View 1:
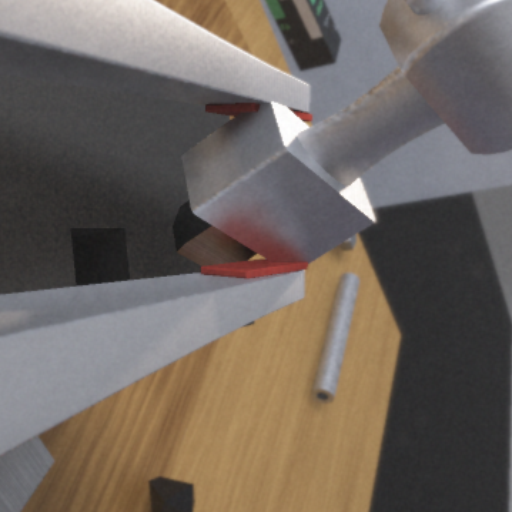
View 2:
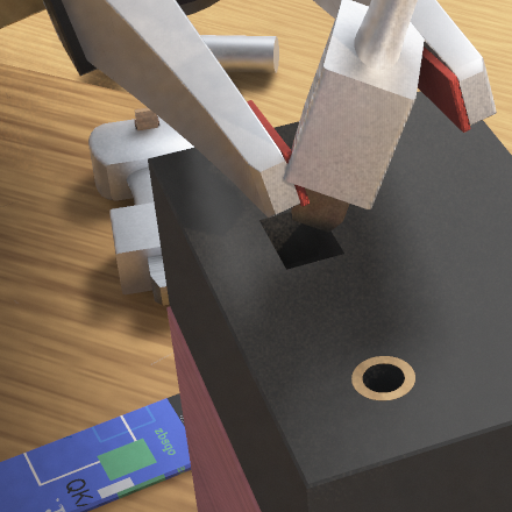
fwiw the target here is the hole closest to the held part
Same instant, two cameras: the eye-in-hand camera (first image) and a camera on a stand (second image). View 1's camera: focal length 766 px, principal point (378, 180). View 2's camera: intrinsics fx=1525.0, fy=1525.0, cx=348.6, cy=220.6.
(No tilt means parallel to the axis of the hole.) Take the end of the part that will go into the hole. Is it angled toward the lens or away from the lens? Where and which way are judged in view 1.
Toward the lens
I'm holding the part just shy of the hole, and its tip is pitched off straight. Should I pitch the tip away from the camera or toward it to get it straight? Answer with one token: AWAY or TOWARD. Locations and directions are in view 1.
AWAY
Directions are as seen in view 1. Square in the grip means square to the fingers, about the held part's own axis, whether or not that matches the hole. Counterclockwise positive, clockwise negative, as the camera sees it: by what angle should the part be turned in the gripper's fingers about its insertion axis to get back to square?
31°
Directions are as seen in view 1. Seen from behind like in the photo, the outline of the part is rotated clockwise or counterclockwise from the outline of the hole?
clockwise
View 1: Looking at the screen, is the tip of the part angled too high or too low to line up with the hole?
Too low
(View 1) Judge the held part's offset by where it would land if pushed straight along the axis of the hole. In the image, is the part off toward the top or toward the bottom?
Bottom
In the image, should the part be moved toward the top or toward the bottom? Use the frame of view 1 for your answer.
Top
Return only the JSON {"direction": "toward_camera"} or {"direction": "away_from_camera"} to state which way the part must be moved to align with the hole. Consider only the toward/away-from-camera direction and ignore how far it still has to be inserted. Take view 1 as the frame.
{"direction": "toward_camera"}
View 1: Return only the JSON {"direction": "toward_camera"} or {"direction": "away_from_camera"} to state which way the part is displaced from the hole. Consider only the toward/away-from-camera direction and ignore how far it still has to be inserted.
{"direction": "away_from_camera"}
